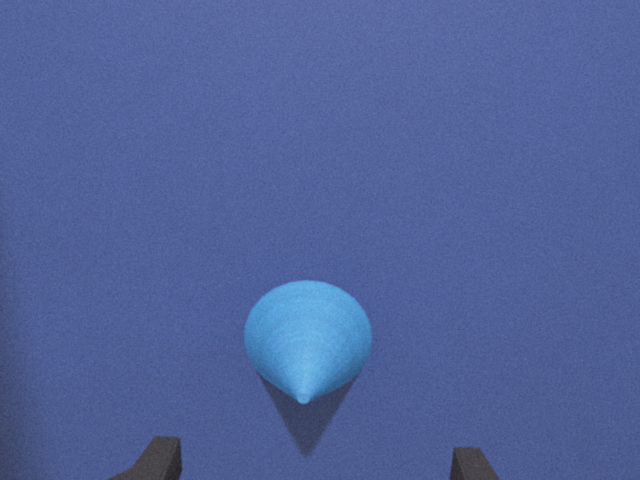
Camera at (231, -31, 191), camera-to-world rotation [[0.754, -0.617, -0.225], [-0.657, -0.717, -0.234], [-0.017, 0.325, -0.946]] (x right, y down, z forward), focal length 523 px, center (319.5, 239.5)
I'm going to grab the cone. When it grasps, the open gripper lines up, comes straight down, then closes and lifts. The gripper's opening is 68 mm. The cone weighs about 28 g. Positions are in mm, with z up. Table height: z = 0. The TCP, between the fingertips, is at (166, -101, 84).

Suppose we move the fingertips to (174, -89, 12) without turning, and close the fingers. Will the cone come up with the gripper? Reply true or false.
false
